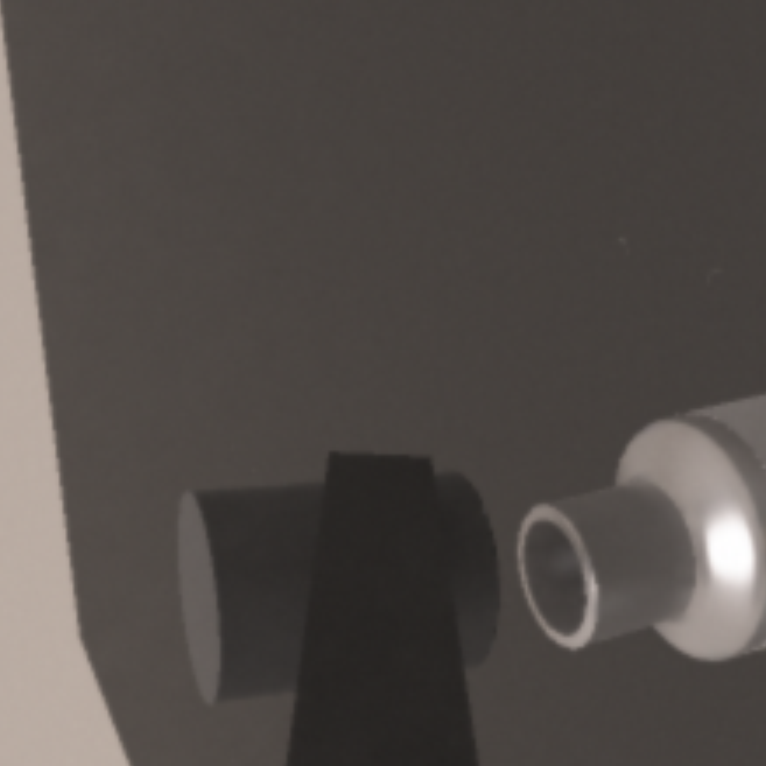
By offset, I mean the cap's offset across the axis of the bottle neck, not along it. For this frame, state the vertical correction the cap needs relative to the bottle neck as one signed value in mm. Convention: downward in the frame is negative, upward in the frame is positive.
-4 mm
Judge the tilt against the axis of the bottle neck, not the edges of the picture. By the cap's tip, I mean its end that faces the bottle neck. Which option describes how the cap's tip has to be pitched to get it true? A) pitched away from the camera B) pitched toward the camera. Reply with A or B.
A
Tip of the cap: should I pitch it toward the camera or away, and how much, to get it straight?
Away, 2.5°
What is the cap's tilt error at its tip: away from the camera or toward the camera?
The tip is off by 2.5° toward the camera.
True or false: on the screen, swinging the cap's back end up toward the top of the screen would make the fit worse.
True
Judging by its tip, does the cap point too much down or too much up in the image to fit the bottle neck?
down
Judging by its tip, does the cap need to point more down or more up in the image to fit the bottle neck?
up
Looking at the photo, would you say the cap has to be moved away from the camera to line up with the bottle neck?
No
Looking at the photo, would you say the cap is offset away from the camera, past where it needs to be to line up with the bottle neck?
Yes
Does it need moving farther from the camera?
No.
